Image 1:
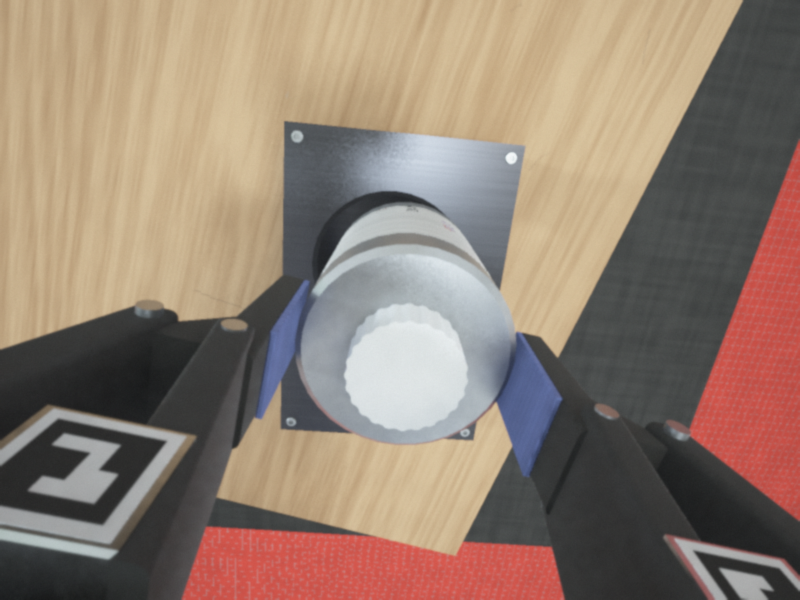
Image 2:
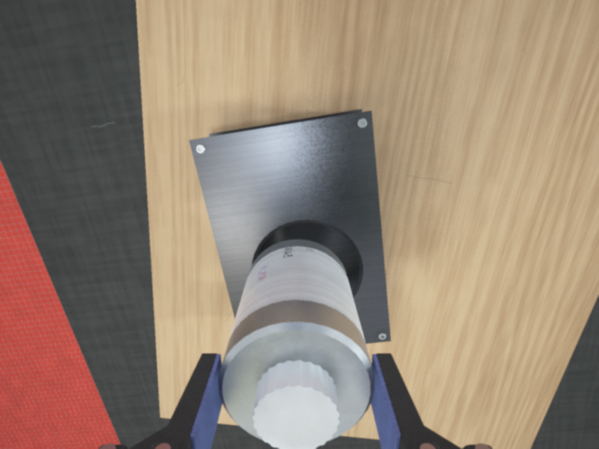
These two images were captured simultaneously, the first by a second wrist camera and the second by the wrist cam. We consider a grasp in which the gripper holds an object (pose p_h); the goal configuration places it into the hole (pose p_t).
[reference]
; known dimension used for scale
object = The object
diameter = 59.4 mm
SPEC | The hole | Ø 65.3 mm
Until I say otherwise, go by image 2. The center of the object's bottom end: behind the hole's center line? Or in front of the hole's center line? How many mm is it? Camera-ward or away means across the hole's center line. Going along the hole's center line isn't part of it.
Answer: Behind, 3.3 mm
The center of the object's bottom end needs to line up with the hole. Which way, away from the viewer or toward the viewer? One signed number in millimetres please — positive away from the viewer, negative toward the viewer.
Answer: -3.3
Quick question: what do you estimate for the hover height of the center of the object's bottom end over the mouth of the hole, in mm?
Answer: 9.3 mm
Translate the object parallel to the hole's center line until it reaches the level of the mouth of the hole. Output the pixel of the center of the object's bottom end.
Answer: (298, 276)
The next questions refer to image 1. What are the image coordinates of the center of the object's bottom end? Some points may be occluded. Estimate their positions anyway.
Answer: (403, 270)
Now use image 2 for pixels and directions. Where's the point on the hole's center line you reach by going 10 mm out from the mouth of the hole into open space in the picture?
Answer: (306, 280)
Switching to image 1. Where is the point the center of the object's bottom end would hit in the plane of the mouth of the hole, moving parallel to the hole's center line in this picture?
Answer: (402, 265)
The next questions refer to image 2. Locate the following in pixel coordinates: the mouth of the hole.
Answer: (307, 272)
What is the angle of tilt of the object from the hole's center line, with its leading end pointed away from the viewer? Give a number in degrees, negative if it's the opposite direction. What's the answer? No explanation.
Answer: 0.5
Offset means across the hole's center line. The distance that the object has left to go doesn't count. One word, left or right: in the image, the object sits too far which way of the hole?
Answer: left
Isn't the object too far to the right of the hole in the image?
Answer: No
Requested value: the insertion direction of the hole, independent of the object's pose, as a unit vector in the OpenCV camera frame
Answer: [0.04, -0.34, 0.94]
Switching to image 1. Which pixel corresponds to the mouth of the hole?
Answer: (389, 268)
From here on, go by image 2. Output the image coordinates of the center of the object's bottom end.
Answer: (297, 284)
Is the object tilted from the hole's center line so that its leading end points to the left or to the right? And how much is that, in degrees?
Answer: Left, 2.0°
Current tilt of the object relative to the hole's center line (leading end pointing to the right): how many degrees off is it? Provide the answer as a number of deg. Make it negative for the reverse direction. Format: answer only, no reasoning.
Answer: -2.0
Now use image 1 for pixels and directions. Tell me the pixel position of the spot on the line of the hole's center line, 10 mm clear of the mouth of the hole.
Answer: (389, 275)
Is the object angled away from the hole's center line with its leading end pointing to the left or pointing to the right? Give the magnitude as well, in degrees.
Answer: Right, 2.0°
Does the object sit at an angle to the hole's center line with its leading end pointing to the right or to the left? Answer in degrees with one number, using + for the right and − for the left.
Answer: 2.0
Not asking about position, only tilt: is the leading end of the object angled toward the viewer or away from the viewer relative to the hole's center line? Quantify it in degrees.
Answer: Away, 0.3°
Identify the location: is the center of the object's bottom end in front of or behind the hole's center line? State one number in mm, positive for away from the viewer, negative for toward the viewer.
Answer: -1.0
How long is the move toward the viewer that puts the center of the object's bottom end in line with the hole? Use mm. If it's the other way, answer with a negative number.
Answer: -1.0
